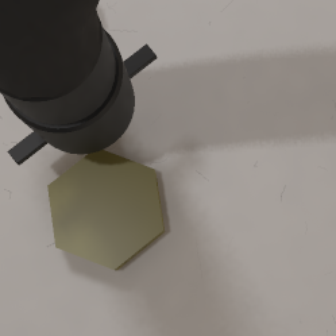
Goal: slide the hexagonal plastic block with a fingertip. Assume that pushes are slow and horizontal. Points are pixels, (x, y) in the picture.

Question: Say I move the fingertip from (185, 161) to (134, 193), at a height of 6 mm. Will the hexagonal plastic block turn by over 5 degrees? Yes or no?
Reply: No
